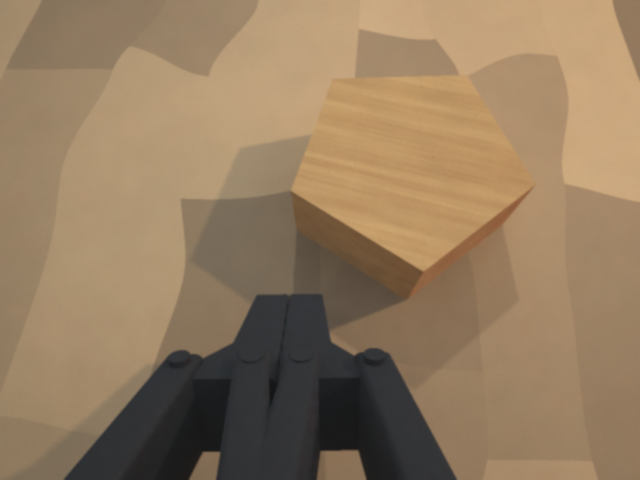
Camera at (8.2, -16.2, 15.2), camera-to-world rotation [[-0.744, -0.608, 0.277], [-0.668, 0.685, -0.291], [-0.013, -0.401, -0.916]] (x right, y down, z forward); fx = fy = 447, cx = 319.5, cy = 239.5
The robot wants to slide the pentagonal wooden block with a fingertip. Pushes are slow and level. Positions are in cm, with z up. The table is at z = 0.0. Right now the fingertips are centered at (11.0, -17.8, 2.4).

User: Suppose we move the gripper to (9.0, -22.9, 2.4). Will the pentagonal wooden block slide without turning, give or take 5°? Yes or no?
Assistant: No

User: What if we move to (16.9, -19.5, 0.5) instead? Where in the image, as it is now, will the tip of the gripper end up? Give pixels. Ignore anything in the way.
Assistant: (210, 196)

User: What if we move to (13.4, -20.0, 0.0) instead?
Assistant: (289, 249)

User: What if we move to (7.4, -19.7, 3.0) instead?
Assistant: (434, 351)

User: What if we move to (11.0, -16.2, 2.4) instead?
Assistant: (250, 365)
